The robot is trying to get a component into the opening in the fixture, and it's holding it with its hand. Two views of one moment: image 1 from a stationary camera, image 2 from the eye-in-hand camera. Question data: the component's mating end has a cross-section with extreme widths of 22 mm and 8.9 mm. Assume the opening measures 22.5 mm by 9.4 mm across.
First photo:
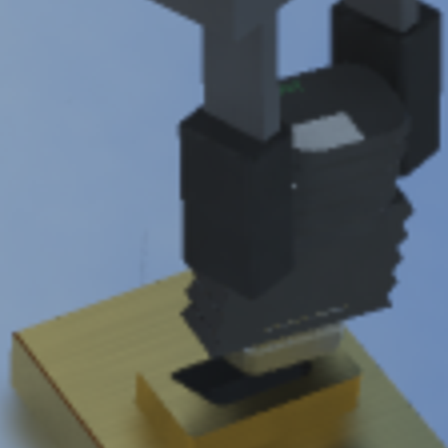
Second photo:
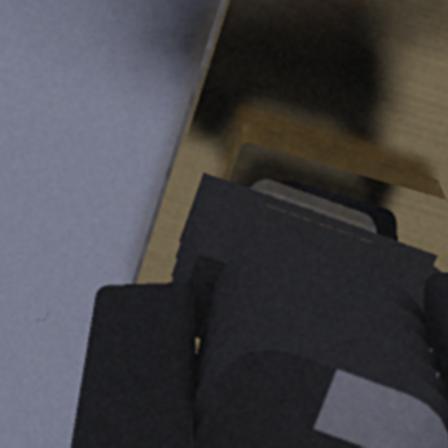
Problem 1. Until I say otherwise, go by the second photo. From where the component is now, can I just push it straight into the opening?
No. Swing the component's back end 2° right and 4° away from the camera, pivoting on its tip. Move the component 3.0 mm right and 2.9 mm away from the camera. Then slide it straight in.
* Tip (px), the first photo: (279, 343)
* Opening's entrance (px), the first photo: (249, 369)
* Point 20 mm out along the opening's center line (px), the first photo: (260, 270)
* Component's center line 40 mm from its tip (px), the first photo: (322, 140)
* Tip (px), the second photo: (305, 225)
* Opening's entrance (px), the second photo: (328, 225)
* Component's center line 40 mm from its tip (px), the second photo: (317, 406)
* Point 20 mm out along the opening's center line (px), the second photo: (346, 305)
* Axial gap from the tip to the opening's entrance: 4.4 mm
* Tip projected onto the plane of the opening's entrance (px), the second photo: (303, 210)
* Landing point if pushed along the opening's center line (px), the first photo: (277, 365)

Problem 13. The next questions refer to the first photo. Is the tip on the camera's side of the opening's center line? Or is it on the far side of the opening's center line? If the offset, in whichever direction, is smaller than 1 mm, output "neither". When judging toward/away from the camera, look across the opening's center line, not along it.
Far side

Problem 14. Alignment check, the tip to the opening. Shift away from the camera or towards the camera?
Towards
